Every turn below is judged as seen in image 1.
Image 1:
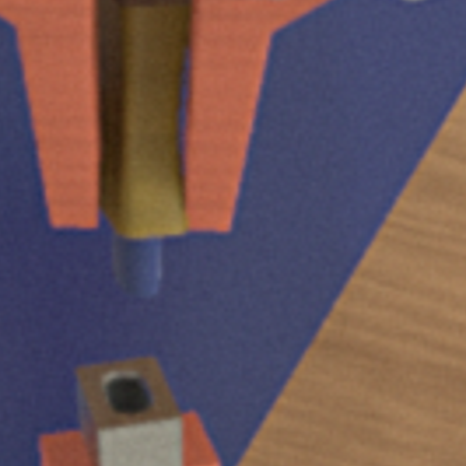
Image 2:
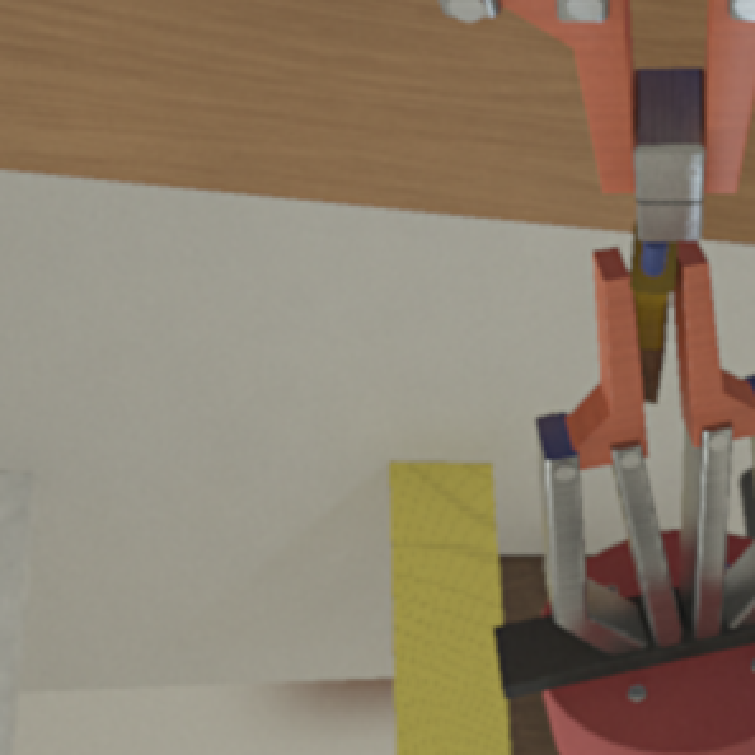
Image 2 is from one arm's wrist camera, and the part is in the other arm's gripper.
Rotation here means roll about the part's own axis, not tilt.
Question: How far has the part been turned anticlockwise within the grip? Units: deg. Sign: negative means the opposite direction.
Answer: 17
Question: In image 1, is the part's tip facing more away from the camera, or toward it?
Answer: away
